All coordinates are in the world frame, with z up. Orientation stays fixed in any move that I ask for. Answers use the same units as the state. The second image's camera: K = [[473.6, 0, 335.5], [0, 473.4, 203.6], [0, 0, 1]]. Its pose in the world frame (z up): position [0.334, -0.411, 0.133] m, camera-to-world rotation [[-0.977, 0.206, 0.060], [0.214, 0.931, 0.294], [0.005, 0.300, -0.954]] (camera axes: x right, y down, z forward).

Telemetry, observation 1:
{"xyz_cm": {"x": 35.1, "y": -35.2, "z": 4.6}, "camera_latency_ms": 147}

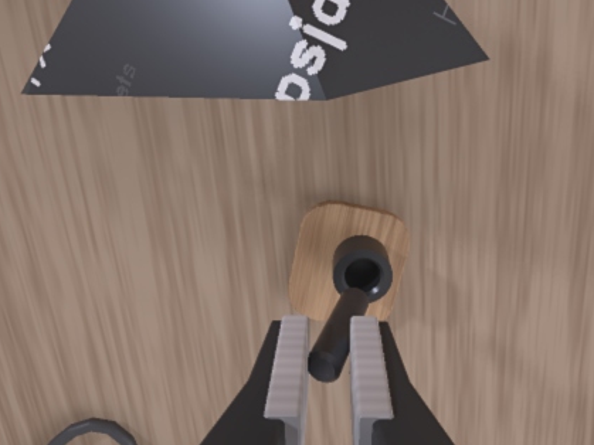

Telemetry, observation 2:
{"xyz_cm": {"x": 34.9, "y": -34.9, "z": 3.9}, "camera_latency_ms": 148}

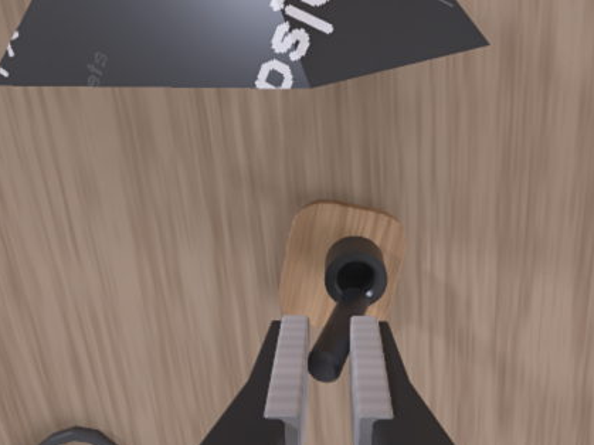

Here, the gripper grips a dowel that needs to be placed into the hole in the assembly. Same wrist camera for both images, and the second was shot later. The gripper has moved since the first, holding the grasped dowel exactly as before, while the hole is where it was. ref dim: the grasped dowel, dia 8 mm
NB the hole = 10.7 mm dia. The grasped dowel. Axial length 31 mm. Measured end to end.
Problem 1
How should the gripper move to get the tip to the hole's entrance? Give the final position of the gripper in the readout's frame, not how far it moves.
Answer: {"x": 34.8, "y": -35.3, "z": 3.6}
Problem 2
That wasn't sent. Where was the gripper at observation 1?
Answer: {"x": 35.1, "y": -35.2, "z": 4.6}
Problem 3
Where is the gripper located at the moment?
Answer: {"x": 34.9, "y": -34.9, "z": 3.9}
